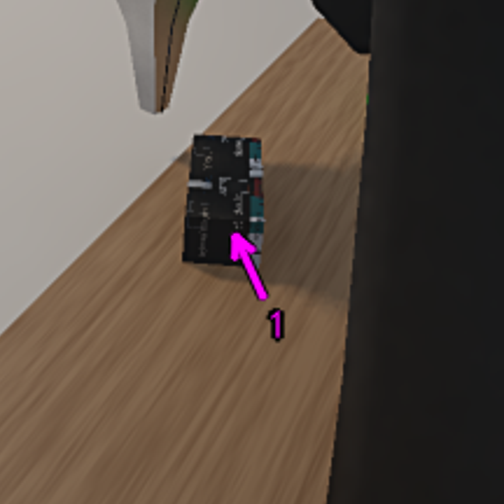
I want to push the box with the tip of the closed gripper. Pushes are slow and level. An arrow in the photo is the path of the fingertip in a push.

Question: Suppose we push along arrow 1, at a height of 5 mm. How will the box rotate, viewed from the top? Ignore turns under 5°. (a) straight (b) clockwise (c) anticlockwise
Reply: a

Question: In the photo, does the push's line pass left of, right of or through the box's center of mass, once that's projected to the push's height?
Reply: Through it

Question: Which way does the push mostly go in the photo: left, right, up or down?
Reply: up

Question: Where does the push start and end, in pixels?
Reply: From (262, 296) to (235, 236)
